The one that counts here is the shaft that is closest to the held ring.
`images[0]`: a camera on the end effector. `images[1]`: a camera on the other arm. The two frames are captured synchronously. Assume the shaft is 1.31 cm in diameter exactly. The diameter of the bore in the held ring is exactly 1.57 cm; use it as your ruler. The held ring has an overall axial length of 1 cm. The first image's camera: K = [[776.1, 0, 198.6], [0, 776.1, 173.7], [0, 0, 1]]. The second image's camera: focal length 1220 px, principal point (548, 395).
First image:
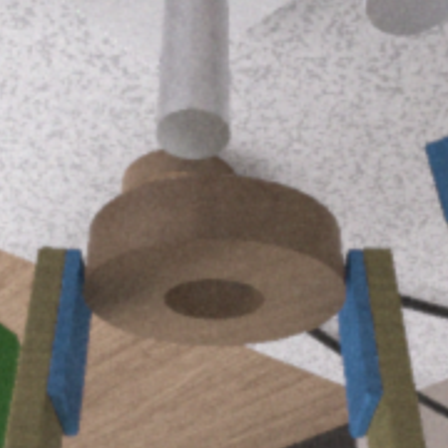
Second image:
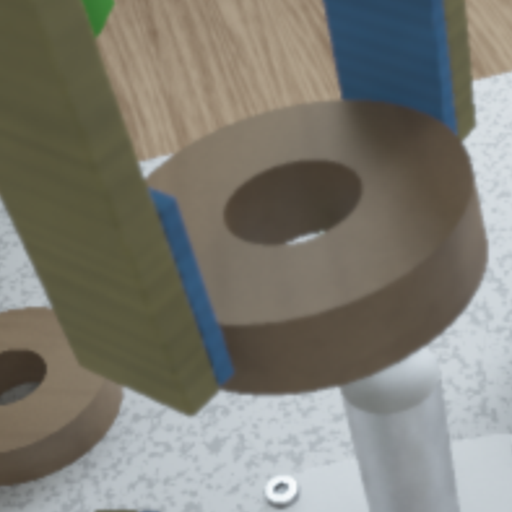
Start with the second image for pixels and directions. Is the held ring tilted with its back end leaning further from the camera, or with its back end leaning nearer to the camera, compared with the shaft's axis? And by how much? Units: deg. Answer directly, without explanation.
further, 4.7°

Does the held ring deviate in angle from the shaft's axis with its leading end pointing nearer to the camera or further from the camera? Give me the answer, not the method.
nearer

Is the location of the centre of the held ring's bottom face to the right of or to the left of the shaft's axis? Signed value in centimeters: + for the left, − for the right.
0.59

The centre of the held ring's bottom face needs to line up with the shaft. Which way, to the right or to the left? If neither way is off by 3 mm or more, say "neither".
right

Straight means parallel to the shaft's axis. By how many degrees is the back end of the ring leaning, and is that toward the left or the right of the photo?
4.4°, toward the left.
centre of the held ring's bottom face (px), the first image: (214, 240)
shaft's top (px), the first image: (193, 134)
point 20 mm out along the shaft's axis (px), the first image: (191, 229)
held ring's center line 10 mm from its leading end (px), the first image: (214, 297)
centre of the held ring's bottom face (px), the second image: (317, 273)
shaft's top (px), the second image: (389, 375)
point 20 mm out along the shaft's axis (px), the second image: (366, 260)
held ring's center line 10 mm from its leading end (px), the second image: (294, 204)
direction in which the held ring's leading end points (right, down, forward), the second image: [0.13, 0.70, 0.70]
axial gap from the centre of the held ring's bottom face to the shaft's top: 1.89 cm
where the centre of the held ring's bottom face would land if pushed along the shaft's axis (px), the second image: (343, 381)
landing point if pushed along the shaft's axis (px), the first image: (214, 152)

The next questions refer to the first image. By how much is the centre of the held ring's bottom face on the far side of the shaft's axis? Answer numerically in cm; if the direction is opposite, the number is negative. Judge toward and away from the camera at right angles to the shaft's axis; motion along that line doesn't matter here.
0.46

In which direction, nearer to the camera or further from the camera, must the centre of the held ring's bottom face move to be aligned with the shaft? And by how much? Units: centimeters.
nearer, 0.46 cm

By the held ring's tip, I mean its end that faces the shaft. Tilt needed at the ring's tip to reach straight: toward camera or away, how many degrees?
Away, 6.5°

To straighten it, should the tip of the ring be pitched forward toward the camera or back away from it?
The tip should be pitched back away from the camera.
